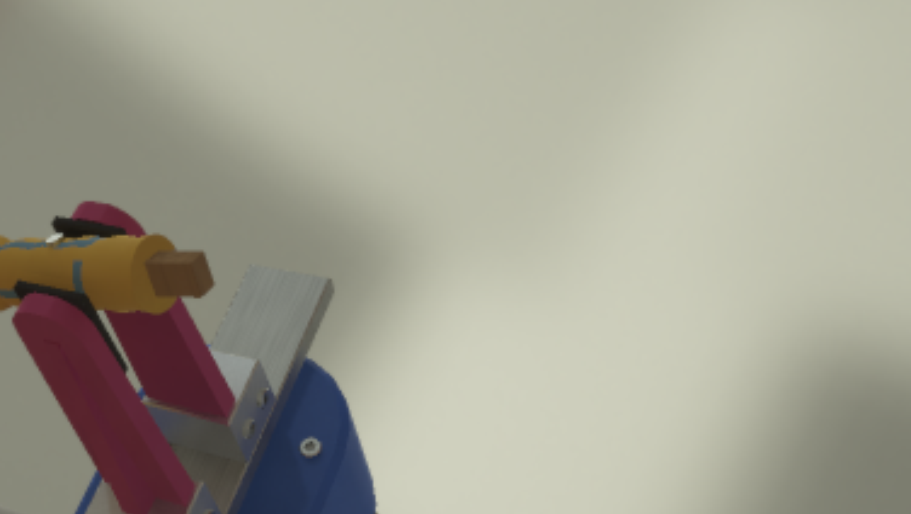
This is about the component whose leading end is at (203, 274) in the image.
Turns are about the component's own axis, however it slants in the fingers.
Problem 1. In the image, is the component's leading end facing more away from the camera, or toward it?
toward

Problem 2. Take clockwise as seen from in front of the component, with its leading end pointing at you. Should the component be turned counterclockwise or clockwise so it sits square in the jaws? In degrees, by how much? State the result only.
22 deg counterclockwise
